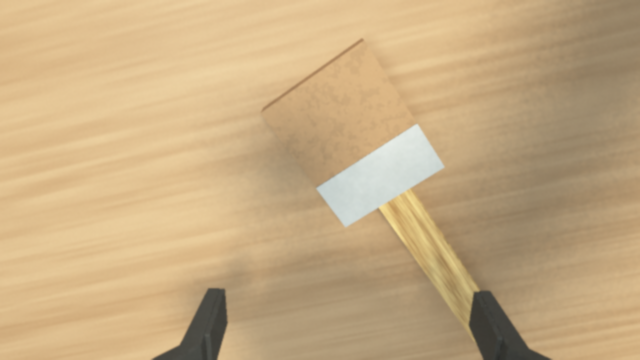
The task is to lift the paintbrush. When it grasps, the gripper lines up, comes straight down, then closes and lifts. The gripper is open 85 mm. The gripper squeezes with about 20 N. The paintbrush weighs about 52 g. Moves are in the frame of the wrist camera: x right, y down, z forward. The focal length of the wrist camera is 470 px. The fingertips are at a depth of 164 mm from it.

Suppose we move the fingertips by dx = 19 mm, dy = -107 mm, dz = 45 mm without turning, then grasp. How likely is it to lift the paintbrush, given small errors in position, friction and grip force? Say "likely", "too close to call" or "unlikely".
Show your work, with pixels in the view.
Open fingertips: (290, 38) and (482, 40)
Their height above the table: 8 mm
Way in: clear.
The fingers overlap it by 4 mm from their tips.
They only catch its edge, so the first finger pushes it aside.
Answer: unlikely
